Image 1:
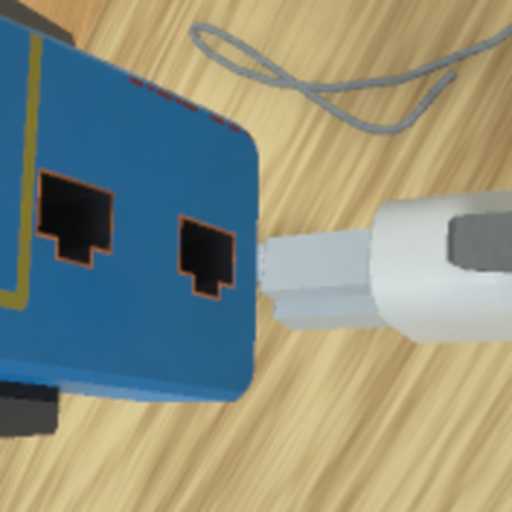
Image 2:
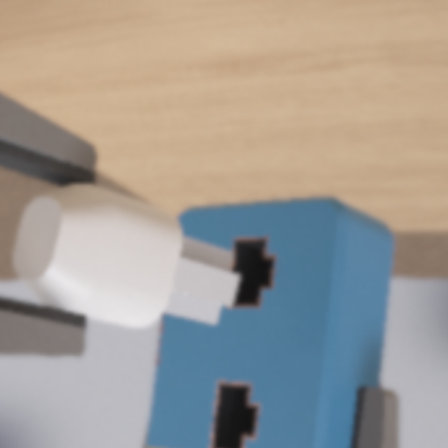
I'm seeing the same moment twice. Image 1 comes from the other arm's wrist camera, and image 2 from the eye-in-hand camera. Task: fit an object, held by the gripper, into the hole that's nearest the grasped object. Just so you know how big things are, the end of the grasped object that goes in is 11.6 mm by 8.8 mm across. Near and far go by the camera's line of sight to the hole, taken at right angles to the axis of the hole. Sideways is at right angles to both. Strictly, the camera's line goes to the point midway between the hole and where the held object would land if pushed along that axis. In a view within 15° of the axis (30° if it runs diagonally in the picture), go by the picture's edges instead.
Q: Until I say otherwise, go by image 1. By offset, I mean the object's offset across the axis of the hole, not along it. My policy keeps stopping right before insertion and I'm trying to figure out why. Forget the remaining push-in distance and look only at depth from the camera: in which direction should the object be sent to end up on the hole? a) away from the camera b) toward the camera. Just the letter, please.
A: a
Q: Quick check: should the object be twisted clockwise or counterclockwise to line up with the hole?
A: counterclockwise
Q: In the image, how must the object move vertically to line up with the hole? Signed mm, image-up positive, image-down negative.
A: +5 mm
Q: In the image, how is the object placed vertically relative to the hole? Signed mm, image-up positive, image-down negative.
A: -5 mm
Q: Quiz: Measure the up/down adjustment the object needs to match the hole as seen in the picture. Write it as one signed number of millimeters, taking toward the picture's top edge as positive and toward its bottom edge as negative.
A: +5 mm
